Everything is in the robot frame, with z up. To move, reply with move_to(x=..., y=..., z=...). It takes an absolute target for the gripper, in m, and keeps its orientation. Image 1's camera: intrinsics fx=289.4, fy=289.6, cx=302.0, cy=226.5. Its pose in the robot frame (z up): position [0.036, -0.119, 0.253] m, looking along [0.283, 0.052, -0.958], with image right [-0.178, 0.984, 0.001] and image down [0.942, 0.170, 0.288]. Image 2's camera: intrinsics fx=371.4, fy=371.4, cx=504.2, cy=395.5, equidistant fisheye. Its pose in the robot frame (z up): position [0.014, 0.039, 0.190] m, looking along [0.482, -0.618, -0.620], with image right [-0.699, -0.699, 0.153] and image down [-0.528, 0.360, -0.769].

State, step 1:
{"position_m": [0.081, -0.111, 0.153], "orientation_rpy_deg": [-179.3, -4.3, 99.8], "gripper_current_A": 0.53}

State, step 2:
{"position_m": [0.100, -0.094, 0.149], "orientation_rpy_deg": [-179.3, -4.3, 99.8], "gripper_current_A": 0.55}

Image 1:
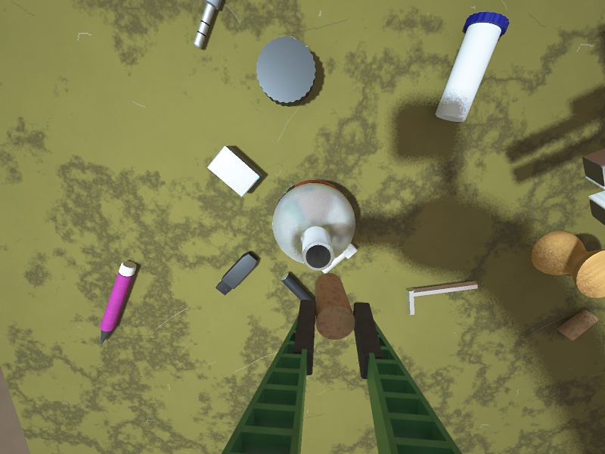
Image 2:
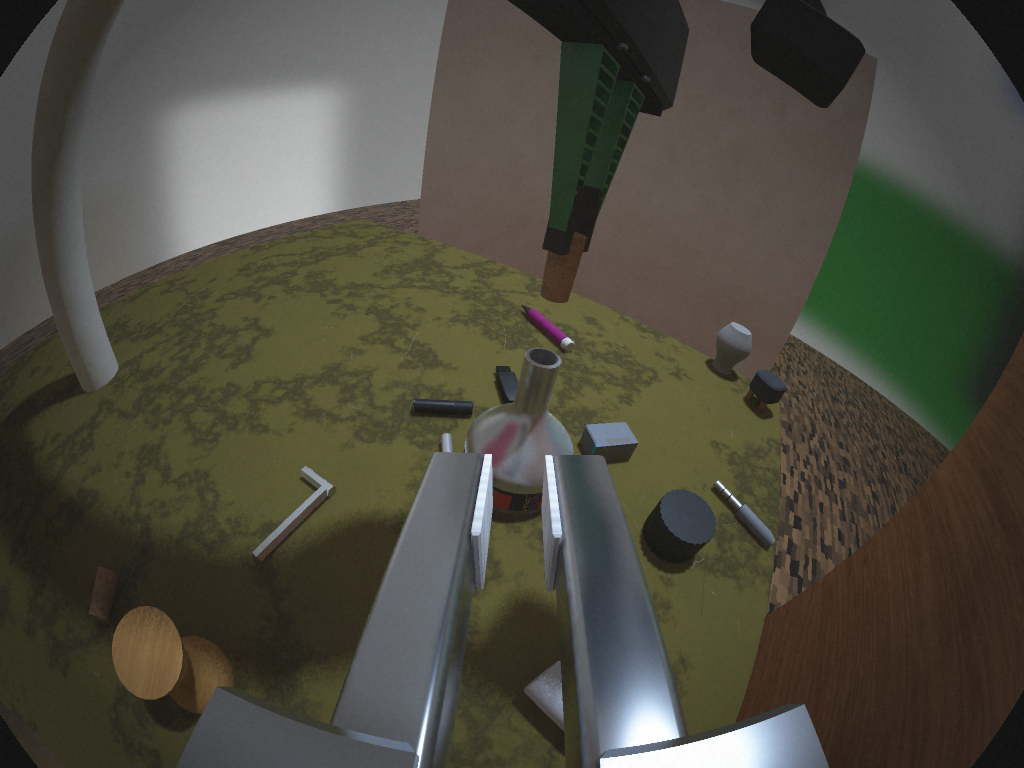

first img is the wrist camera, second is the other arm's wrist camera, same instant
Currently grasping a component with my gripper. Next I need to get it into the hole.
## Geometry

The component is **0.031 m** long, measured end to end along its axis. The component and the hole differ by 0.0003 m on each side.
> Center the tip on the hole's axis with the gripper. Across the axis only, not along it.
move_to(x=0.100, y=-0.097, z=0.149)
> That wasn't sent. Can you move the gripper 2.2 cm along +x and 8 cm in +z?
move_to(x=0.122, y=-0.094, z=0.229)
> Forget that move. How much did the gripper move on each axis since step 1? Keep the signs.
[0.019, 0.017, -0.004]
